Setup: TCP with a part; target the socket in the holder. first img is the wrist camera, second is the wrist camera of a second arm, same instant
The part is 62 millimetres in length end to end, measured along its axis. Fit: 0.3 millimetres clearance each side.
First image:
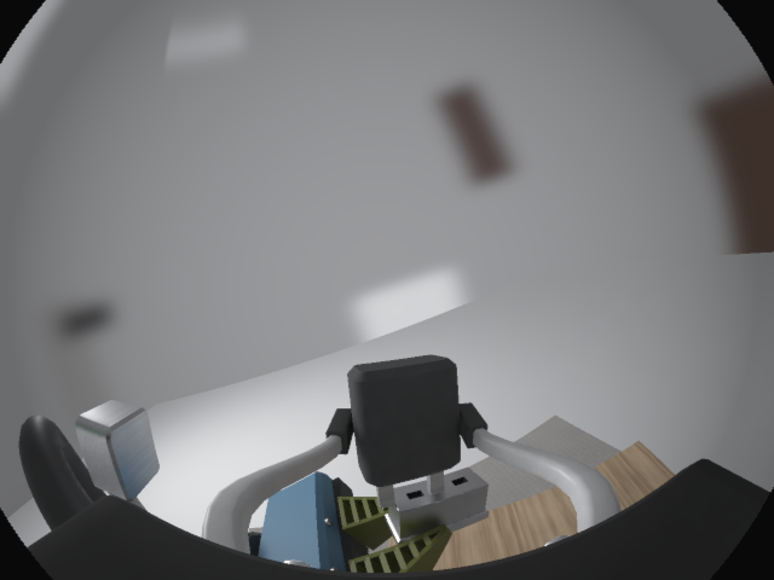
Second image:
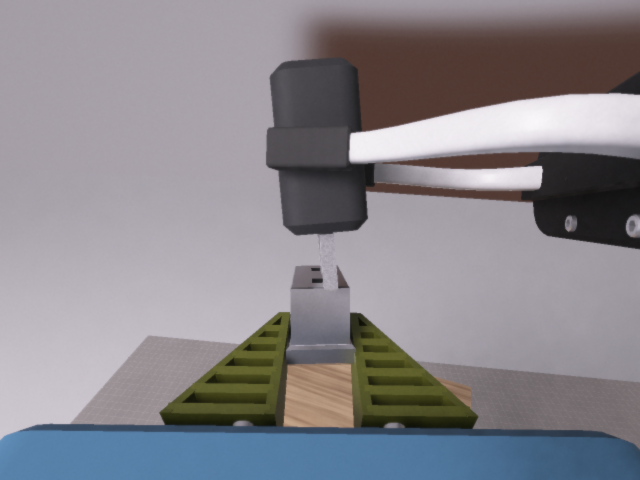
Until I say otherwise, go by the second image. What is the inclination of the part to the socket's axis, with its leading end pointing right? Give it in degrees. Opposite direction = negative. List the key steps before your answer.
Leading end at (328, 280)
50 mm back along its center line: (315, 121)
If it were straight, that would be at (327, 121)
The difference has a component of 11.5 px left
At about 3.24 px/mm, that's 11.5 / 3.24 = 3.5 mm
Its tail end leans asin(3.5 / 50) = 4° that way, so its leading end points right
=> 4

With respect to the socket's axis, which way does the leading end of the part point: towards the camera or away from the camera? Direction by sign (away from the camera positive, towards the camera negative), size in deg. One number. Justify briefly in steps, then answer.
If it were straight, the part would be seen about 79° from end-on
It's seen about 78° from end-on
Its tail end leans 79 - 78 = 1° towards the camera, so its leading end points away from the camera
=> 1

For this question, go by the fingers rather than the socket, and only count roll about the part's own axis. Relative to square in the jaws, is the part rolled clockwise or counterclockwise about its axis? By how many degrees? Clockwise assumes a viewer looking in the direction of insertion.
17° counterclockwise

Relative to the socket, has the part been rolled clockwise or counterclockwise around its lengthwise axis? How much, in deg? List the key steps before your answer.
Across its leading end, its midline runs from (322, 281) to (334, 280)
Matched to the socket, that would run from (322, 281) to (334, 280)
So it's rolled about 0°
=> 0°

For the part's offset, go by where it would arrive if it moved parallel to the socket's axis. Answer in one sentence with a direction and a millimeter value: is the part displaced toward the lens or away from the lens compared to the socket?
It is displaced 13.4 mm toward the lens.

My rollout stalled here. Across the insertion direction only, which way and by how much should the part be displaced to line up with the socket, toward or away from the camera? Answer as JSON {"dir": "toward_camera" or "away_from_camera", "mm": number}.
{"dir": "away_from_camera", "mm": 13.4}

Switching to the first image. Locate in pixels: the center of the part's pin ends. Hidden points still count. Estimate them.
(411, 499)

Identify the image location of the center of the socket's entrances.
(438, 488)

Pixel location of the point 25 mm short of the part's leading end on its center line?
(408, 451)

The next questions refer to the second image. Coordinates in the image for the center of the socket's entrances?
(318, 274)

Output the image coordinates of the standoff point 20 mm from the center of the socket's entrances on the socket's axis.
(317, 218)

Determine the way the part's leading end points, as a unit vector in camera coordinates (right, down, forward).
[0.08, 0.99, 0.10]

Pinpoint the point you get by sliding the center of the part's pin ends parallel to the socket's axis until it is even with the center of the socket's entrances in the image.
(328, 282)

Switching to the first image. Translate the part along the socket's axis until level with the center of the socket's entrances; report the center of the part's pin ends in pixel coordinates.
(412, 499)

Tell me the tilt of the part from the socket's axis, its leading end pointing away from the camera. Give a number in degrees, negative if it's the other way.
-3

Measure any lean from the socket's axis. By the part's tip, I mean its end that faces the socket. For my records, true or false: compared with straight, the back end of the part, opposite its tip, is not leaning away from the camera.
False
